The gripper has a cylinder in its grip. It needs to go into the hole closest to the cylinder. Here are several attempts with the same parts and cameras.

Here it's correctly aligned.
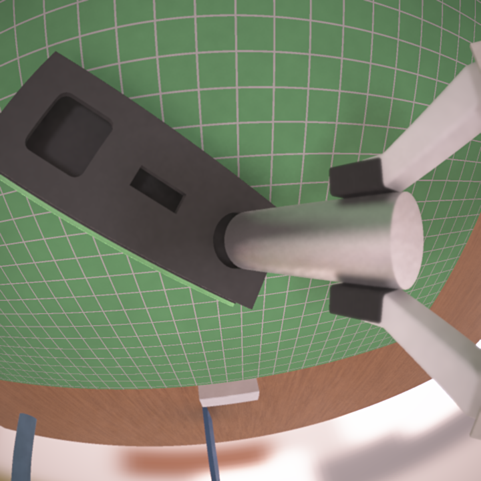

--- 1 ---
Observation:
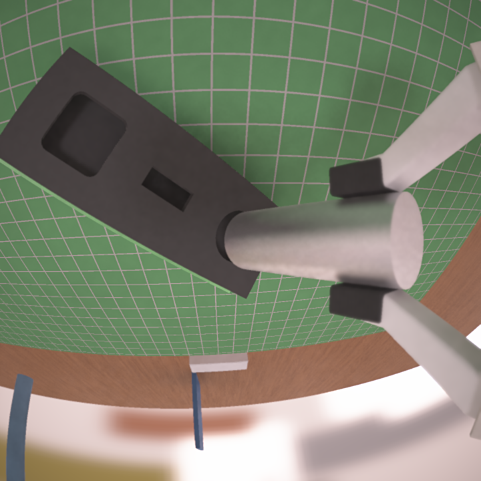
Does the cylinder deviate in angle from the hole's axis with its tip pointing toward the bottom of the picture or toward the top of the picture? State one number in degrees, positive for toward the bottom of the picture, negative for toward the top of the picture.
8
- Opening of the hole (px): [238, 236]
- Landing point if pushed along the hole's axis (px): [228, 235]

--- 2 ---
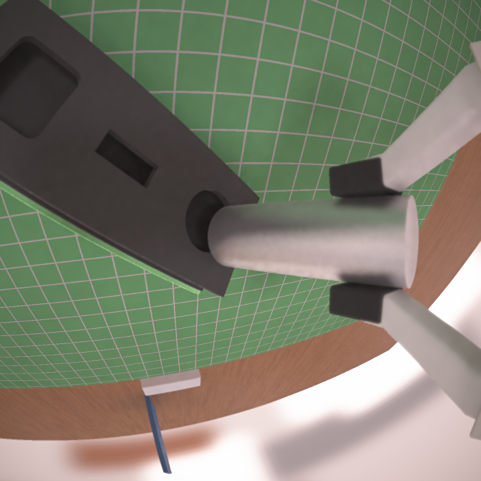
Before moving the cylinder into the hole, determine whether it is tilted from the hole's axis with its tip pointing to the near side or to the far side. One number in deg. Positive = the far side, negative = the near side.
3
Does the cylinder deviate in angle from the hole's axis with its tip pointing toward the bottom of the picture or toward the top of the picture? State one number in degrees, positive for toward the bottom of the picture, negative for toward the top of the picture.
1
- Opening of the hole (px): [210, 221]
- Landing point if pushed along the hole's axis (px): [220, 235]

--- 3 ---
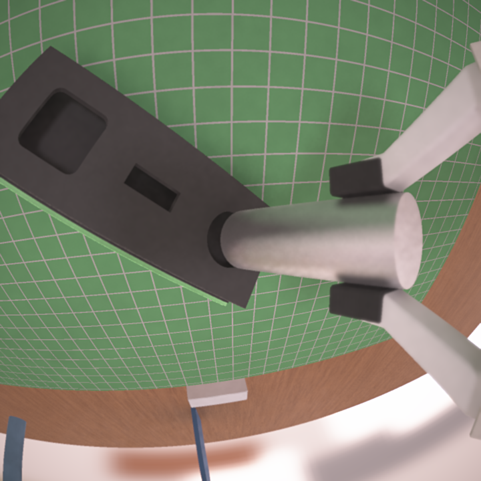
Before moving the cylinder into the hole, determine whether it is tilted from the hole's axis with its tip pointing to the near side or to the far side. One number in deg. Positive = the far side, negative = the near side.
0
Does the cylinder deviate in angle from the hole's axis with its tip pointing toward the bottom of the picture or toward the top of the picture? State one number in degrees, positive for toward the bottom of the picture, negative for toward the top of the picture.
0
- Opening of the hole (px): [231, 239]
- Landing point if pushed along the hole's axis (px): [231, 239]
